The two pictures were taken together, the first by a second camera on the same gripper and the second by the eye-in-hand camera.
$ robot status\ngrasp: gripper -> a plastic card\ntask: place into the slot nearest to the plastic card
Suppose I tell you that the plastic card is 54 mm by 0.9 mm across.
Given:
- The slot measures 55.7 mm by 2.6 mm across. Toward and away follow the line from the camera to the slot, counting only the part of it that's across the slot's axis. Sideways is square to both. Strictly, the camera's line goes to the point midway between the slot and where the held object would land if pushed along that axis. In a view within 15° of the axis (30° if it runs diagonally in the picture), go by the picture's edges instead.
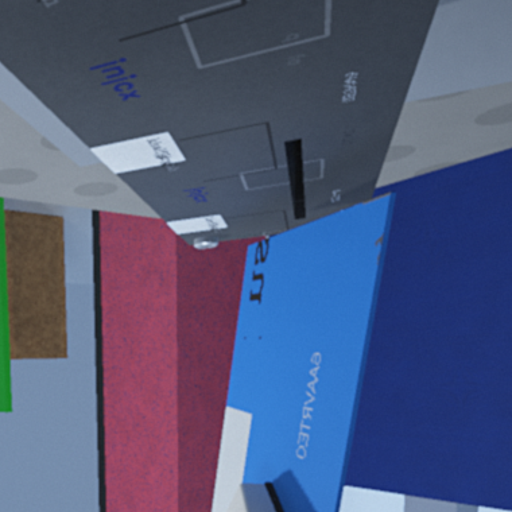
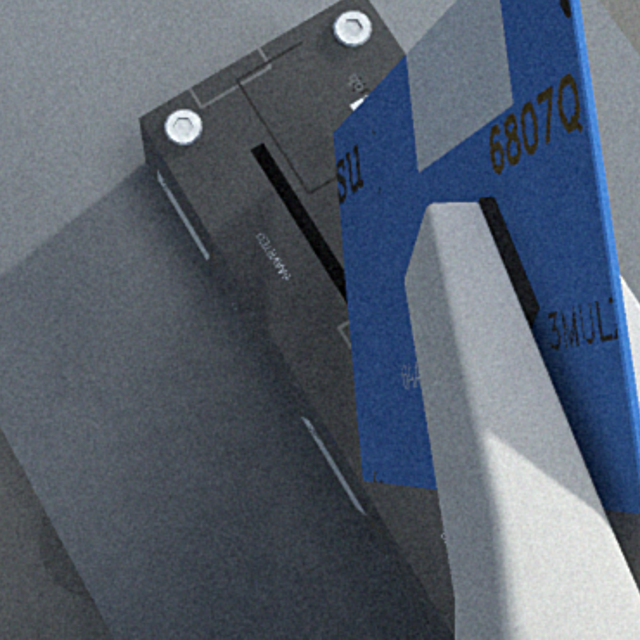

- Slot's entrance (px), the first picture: (297, 187)
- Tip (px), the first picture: (305, 224)
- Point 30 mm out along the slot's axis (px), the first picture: (294, 338)
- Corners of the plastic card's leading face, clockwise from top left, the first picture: (250, 244), (385, 193), (390, 193), (254, 244)
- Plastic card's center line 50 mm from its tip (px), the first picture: (268, 466)
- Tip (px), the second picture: (349, 300)
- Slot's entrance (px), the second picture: (347, 290)
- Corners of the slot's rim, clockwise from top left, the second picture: (249, 149), (263, 142), (452, 441), (438, 449)
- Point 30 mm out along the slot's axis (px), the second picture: (378, 278)
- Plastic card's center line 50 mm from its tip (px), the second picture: (458, 249)
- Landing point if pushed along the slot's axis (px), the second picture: (343, 302)
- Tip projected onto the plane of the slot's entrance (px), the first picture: (306, 184)
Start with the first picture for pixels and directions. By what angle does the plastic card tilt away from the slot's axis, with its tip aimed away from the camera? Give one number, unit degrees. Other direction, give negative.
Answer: -1
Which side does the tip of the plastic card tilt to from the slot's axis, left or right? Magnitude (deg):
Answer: Right, 7°
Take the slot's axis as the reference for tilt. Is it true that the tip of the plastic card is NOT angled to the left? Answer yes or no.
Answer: yes
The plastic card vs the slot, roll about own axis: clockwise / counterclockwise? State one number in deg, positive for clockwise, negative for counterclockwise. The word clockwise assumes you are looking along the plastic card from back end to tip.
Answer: 29
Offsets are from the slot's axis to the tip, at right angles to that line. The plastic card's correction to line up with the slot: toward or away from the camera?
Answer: Away
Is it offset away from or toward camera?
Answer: Toward
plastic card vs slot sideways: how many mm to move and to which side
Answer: 1.6 mm, left
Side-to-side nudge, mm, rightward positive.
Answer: -1.6 mm
